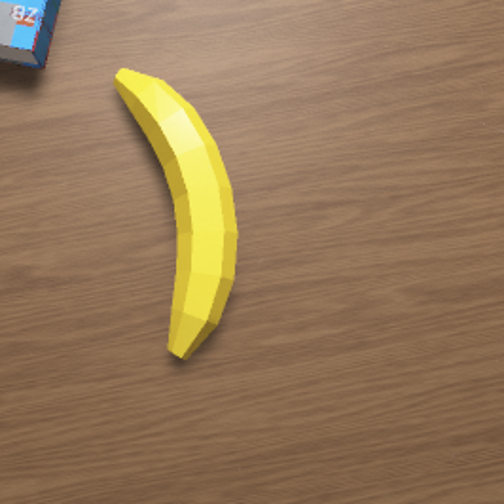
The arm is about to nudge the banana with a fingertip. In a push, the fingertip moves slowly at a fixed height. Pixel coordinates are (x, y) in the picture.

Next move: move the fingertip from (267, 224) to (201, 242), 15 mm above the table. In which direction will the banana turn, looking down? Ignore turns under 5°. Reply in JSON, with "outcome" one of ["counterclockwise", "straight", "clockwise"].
{"outcome": "clockwise"}
